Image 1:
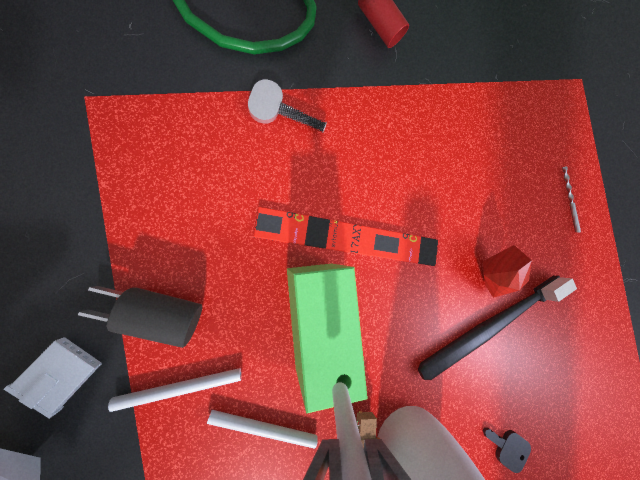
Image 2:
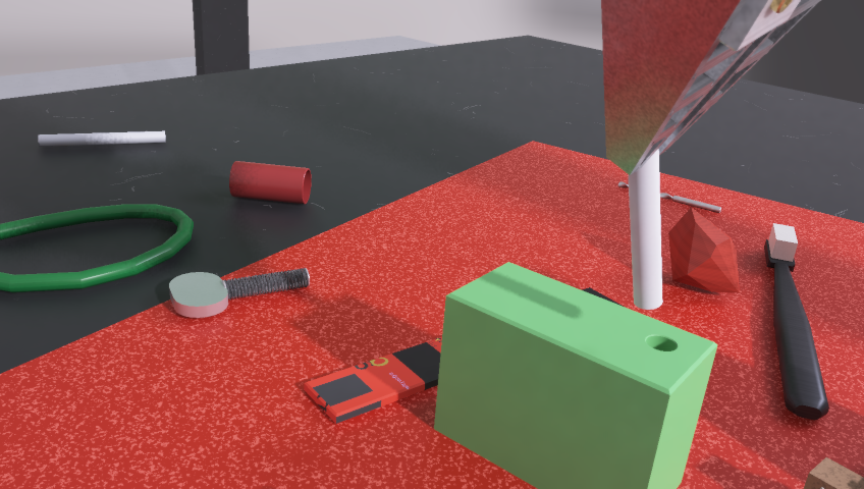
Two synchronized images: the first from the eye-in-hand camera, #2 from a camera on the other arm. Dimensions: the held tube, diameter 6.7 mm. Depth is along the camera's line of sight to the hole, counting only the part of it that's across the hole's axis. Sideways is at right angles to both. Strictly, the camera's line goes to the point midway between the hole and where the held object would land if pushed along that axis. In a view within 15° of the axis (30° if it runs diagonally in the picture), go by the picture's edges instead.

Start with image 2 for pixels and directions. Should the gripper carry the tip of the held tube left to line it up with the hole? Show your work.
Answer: Leading end at [648, 301], hole at [661, 342]
Gap along the axis ≈ 12.2 mm
Pushed straight in, it lands at [638, 345]
Its miss has a component of 21.7 px left
Scale that way ≈ 4.21 px/mm
Offset = 21.7 / 4.21 = 5.2 mm
Answer: no

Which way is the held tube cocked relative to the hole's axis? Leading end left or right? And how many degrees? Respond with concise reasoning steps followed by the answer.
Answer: Leading end at [648, 301]
30 mm back along its center line: [644, 188]
If it were straight, that would be at [673, 184]
The difference has a component of 27.1 px left
At about 4.64 px/mm, that's 27.1 / 4.64 = 5.8 mm
Its rear end leans asin(5.8 / 30) = 11° that way, so its leading end points right
Answer: right, 11 degrees

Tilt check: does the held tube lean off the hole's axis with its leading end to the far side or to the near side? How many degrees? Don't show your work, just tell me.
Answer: far side, 8 degrees

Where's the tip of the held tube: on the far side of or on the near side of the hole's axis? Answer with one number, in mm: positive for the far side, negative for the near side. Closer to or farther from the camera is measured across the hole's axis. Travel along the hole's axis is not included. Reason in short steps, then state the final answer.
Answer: Image 2: leading end at [648, 301], hole at [661, 342]
Image 1: leading end at [340, 391], hole at [343, 382]
Let g be the gap along the axis, d the offset away from image 2's camera, and s the offset to the right in image 2
s ≈ -5.2 mm
In image 2 it looks 8.8 mm out along the axis: 0.88 g + 0.48 d + 0.01 s = 8.8
In image 1 it looks -3.2 mm across the axis (right is positive): 0.99 d - 0.12 s = -3.2
Solving: g = 12.2 mm, d = -3.9 mm
Answer: -3.9

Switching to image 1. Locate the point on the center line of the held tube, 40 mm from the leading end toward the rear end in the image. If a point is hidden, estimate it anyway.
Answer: [352, 456]

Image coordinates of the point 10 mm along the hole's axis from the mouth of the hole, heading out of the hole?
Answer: [350, 394]

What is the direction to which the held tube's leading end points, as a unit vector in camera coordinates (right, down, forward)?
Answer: [0.00, 0.18, 0.98]

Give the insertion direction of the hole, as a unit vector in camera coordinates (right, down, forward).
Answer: [-0.21, 0.06, 0.98]

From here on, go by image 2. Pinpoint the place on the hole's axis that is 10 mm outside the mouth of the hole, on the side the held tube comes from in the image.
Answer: [669, 307]

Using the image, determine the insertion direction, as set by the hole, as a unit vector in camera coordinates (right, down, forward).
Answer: [-0.07, 0.91, 0.41]

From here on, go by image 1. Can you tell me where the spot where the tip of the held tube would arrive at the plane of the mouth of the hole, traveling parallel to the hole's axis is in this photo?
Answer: [332, 376]

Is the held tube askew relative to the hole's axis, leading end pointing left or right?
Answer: right

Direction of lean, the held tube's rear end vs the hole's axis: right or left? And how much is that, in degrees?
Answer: left, 7 degrees
